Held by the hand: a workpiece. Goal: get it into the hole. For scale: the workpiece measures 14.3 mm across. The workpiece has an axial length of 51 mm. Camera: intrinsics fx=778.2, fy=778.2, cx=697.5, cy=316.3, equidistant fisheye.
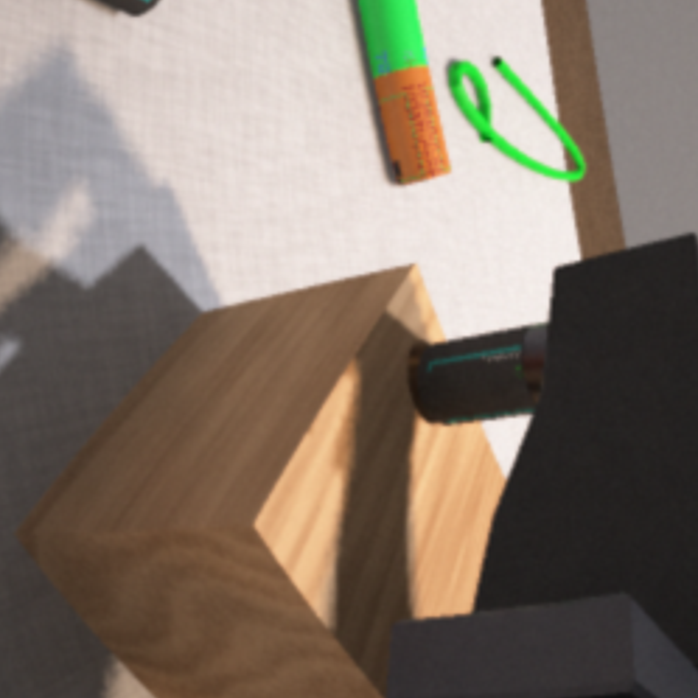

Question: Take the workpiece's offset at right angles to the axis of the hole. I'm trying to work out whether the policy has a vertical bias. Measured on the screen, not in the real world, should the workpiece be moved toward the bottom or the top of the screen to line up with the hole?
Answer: Top

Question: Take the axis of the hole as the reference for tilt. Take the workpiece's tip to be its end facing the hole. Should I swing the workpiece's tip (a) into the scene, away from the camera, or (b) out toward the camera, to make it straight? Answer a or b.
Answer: b
